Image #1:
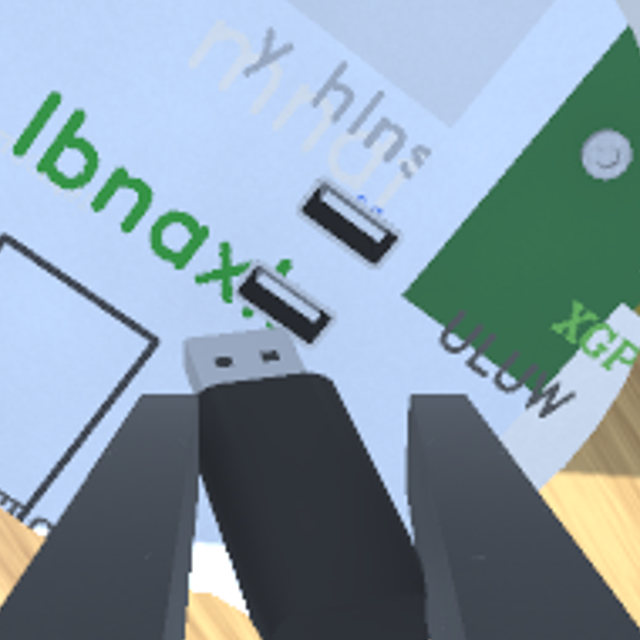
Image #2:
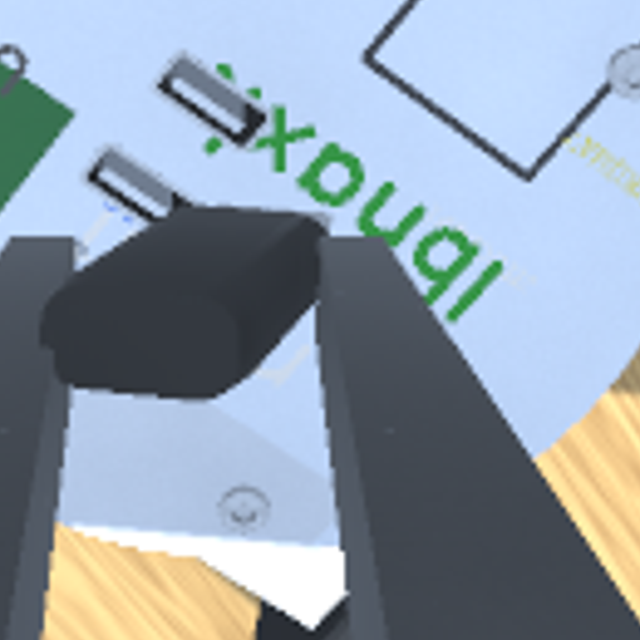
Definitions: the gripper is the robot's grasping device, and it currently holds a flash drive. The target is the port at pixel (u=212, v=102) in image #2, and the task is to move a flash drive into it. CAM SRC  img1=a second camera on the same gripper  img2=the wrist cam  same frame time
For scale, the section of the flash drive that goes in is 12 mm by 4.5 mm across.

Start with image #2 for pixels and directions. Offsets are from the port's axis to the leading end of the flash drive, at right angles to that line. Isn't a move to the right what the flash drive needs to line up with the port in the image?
No
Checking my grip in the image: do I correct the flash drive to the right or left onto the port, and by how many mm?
Left, 5.6 mm
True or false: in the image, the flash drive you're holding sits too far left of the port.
False
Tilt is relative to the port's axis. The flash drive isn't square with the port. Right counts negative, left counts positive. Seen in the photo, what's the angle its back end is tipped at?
14°
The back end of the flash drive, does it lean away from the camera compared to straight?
No
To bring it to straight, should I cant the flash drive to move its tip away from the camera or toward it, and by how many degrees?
Tip toward the camera, 14°
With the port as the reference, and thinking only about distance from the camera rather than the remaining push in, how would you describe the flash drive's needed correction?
Closer to the camera
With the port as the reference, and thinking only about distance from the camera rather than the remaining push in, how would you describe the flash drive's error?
Further from the camera than the target
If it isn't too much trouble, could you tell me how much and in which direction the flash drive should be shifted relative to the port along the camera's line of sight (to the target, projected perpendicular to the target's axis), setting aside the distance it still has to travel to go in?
4.7 mm toward the camera
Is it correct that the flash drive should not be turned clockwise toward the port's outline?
No
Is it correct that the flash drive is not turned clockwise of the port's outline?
Yes
